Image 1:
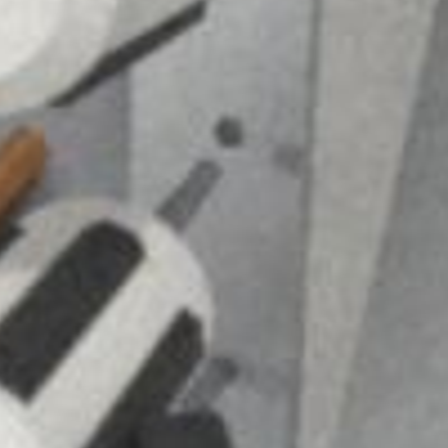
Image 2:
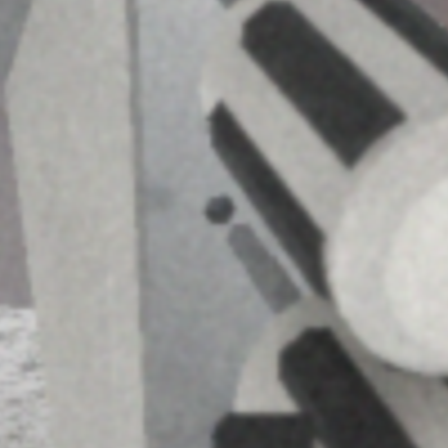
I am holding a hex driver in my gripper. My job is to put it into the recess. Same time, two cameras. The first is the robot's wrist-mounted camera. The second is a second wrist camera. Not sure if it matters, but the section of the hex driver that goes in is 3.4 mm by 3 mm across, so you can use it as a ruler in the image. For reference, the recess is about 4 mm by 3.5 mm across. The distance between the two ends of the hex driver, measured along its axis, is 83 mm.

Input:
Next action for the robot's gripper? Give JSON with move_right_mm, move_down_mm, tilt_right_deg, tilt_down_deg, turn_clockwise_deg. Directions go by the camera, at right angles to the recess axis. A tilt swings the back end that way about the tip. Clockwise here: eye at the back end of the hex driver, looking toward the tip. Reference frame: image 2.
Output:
{"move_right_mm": 0.6, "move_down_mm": 1.7, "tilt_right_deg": 1, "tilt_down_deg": 4, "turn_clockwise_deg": 0}
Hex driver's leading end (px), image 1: [208, 172]
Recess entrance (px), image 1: [229, 132]
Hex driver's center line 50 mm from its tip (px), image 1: [66, 349]
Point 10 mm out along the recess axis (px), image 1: [206, 153]
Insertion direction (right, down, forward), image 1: [0.34, -0.35, 0.87]
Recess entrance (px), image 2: [220, 210]
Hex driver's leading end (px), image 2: [240, 236]
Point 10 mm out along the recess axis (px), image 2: [242, 244]
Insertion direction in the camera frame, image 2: [-0.38, -0.24, 0.90]
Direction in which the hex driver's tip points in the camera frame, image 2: [-0.36, -0.18, 0.92]
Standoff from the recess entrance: 11.4 mm
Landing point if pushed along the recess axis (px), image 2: [214, 196]
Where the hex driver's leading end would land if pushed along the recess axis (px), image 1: [234, 148]
